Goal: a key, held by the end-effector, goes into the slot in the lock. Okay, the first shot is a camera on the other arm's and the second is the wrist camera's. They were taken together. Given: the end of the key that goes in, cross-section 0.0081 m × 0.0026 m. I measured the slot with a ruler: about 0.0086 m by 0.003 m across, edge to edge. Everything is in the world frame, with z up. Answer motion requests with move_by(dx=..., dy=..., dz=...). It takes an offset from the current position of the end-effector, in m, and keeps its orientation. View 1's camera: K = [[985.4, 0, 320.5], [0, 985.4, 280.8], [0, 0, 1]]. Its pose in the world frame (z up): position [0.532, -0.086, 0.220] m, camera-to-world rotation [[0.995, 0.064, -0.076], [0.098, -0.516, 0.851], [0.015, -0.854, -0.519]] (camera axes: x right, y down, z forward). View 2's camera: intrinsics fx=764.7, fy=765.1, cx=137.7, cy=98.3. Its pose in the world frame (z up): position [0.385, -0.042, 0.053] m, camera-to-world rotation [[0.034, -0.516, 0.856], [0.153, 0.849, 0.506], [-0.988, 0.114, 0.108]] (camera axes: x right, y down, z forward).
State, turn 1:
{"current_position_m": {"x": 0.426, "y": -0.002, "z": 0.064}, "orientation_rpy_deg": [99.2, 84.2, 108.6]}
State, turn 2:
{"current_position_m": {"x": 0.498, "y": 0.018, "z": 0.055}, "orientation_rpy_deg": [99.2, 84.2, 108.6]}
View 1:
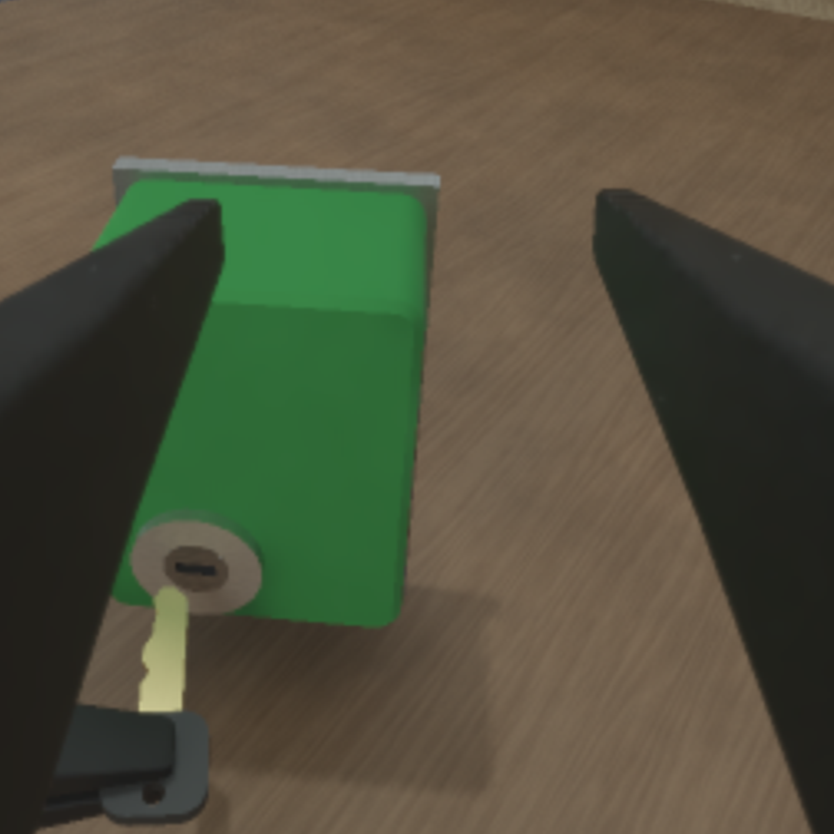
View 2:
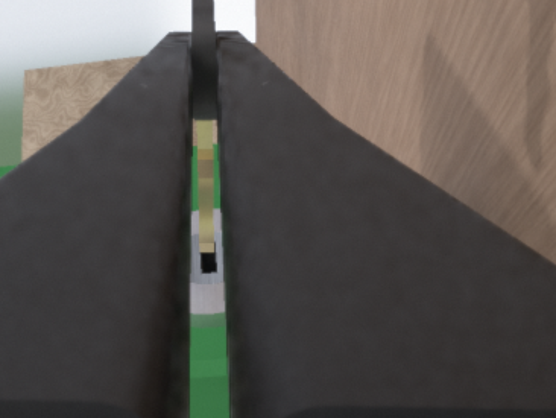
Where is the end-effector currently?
{"x": 0.498, "y": 0.018, "z": 0.055}
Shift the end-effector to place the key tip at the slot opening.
move_by(dx=0.004, dy=0.006, dz=0.000)
